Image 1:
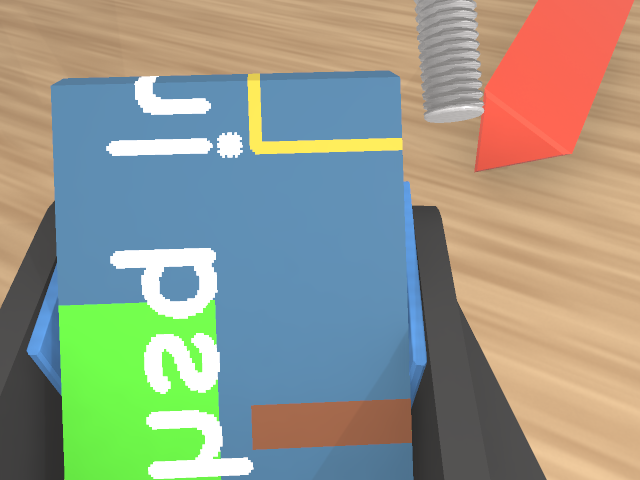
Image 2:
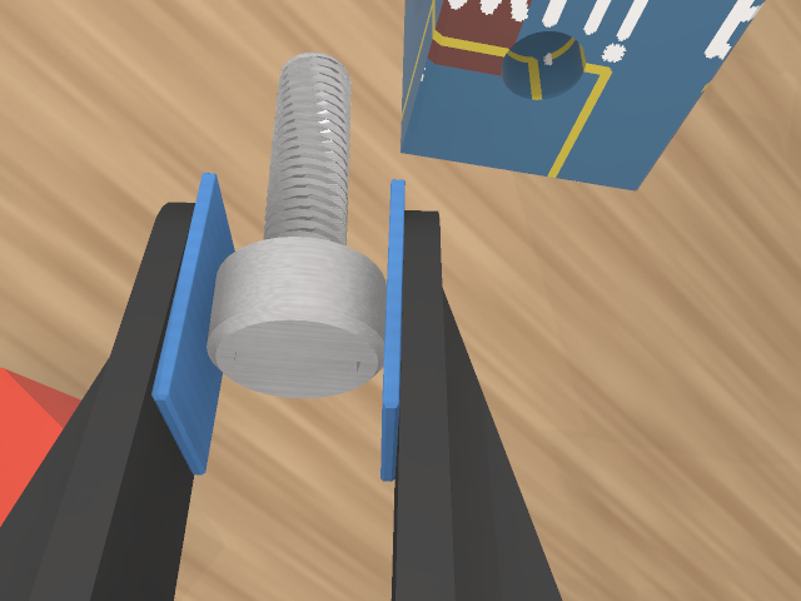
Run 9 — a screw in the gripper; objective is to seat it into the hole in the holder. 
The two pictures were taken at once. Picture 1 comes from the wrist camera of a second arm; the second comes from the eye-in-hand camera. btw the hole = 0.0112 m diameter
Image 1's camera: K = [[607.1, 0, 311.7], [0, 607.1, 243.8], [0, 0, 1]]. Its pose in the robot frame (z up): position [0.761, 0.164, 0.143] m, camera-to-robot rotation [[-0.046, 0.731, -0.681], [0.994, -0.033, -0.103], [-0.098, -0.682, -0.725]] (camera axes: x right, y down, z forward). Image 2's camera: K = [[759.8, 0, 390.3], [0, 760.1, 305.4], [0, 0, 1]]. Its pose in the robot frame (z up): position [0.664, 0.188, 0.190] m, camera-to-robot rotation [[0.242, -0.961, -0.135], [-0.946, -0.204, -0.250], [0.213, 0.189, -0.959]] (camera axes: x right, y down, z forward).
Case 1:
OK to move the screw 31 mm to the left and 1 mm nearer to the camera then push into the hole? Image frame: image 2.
Not yet. That move goes the wrong way. Swing the screw's back end 2 degrees to the left, pivoting on its leading end. Shift the screw 31 mm to the right and 1 mm nearer to the camera. Then push it straight in.
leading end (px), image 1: (454, 116)
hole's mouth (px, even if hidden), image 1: (270, 112)
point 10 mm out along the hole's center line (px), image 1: (268, 45)
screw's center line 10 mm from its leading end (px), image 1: (449, 56)
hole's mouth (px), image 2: (543, 67)
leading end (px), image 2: (315, 79)
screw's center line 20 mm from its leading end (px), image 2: (308, 190)
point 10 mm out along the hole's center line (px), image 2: (549, 118)
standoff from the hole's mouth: 0 mm
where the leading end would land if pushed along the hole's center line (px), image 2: (315, 78)
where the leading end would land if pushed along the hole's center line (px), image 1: (454, 118)
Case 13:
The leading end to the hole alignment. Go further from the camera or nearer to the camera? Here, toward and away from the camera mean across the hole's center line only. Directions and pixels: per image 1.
nearer
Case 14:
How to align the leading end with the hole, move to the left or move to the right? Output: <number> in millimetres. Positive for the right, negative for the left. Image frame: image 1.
-28
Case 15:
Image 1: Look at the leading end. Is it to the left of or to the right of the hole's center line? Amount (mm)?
28 mm right
